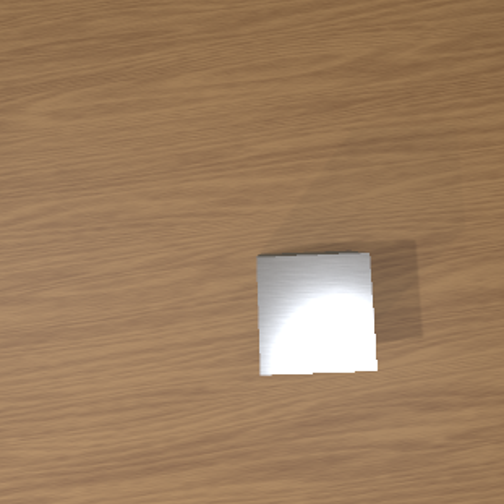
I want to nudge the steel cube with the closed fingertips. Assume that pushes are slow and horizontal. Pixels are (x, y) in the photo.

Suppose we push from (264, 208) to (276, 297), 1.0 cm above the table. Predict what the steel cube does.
It slides, and turns counterclockwise by about 40° (seen from above).
